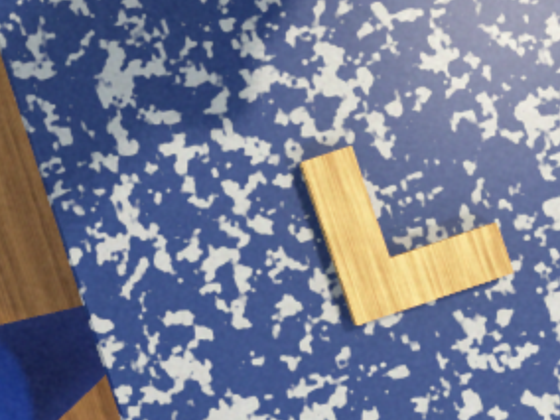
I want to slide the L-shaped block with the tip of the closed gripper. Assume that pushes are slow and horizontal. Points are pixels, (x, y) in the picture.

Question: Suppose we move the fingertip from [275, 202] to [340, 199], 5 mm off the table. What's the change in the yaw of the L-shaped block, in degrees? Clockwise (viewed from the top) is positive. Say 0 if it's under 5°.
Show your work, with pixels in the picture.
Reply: In the picture, it goes mostly right.
The center of mass is at [390, 247].
The push's line passes above the center of mass.
Pushing right, above the center of mass, turns it clockwise.
Answer: 17
